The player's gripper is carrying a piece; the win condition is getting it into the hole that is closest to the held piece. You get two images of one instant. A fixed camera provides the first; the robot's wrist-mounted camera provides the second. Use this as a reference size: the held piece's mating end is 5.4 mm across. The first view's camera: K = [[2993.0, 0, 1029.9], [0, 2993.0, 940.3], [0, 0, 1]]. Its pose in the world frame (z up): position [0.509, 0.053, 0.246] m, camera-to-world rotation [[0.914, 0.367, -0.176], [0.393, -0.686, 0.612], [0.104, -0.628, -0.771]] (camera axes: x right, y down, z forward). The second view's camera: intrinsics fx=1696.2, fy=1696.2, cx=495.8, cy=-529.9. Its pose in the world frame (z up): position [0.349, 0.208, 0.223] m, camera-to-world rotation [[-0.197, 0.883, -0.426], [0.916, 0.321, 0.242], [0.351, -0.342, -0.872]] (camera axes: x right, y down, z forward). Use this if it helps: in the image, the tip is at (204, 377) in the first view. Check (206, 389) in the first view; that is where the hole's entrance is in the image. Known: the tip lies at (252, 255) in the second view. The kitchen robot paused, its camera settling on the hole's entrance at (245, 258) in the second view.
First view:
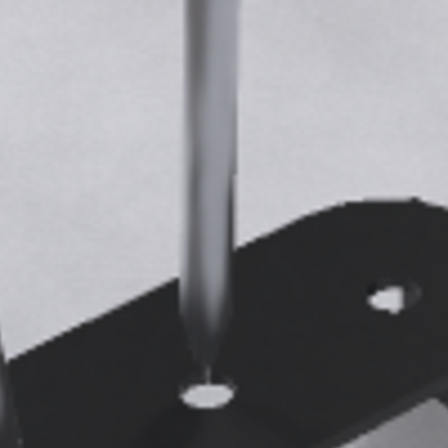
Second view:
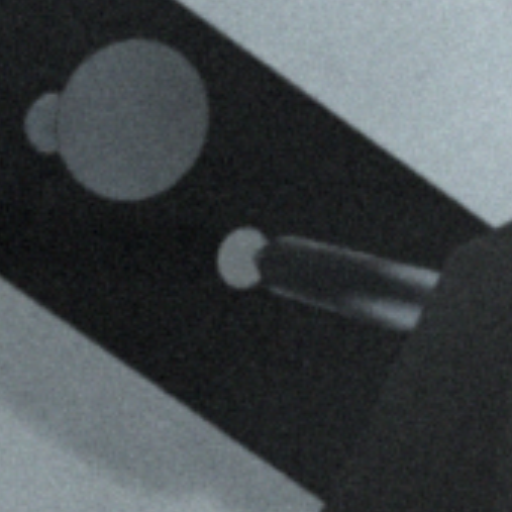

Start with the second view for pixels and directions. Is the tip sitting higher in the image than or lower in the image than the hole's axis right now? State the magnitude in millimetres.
0.3 mm higher

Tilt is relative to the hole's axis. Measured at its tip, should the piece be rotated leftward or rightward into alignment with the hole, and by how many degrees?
Rightward, 11°

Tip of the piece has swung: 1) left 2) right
1

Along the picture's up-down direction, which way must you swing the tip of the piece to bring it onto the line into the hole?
Downward

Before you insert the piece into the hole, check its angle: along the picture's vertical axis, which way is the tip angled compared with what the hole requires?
Up
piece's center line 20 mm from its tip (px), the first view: (208, 207)
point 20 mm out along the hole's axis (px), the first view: (185, 237)
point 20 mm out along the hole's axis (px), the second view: (291, 271)
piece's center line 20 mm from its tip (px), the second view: (337, 279)
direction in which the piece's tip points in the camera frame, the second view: [-0.53, 0.26, 0.81]
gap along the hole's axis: 1.2 mm
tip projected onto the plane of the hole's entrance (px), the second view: (249, 254)
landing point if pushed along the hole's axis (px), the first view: (205, 386)

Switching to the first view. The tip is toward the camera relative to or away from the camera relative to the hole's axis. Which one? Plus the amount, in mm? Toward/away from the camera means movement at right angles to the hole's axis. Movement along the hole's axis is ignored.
0.6 mm away
